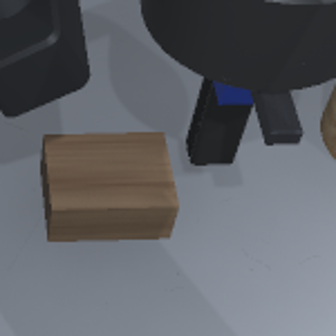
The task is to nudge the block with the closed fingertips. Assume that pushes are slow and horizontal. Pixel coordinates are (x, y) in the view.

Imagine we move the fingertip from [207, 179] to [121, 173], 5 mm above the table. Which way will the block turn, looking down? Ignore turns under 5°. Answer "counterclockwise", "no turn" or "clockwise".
counterclockwise
